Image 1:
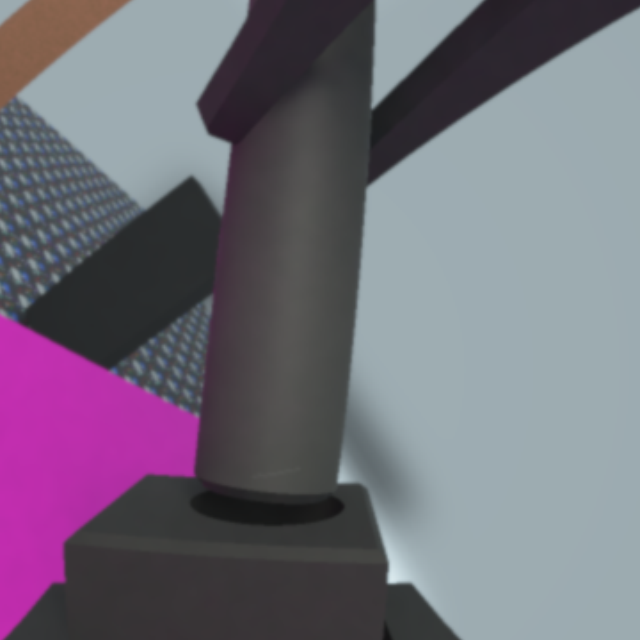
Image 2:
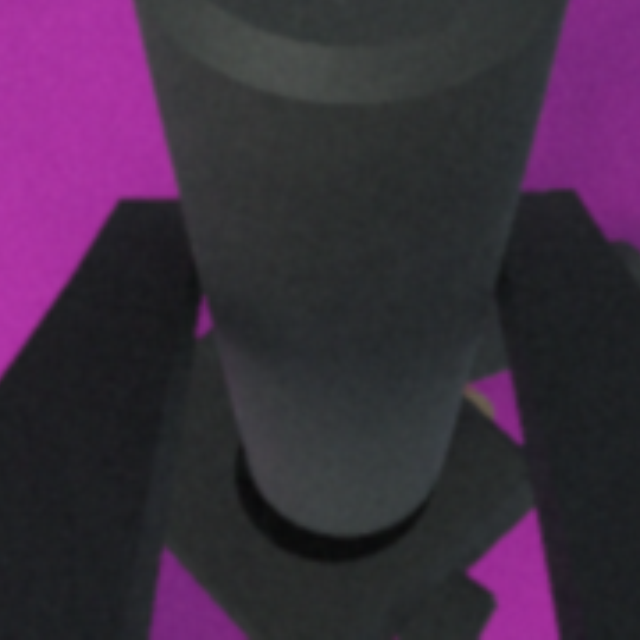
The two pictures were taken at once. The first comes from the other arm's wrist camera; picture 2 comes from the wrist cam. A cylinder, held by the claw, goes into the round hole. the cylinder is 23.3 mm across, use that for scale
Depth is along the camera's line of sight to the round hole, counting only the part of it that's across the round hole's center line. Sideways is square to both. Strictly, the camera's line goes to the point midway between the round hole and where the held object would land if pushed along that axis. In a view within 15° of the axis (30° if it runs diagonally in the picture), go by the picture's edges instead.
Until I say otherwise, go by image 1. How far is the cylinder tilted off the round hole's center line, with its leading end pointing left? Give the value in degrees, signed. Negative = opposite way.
5
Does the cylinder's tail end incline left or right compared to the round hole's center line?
Right
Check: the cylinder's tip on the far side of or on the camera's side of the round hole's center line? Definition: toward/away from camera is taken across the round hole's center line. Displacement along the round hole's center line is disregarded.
Far side
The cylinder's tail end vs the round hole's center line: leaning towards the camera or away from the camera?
Away
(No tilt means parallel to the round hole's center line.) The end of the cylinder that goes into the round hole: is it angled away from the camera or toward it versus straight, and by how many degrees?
Toward the camera, 5°
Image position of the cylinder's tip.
(264, 491)
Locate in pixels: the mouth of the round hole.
(267, 503)
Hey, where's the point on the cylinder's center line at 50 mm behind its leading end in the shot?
(296, 187)
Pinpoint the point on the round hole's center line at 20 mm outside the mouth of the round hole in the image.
(270, 376)
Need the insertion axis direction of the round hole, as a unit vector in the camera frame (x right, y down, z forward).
[-0.02, 1.00, 0.06]
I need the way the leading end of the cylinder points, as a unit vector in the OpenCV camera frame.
[-0.11, 0.99, -0.02]
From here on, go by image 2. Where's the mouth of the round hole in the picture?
(335, 466)
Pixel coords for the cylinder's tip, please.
(345, 445)
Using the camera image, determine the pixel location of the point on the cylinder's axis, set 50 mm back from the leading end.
(347, 302)
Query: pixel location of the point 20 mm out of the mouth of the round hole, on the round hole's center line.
(311, 424)
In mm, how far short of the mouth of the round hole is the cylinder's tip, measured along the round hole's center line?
1 mm
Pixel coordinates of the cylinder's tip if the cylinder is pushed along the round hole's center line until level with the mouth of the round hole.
(346, 448)
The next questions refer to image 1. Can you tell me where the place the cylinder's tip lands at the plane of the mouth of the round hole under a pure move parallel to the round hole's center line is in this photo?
(263, 498)
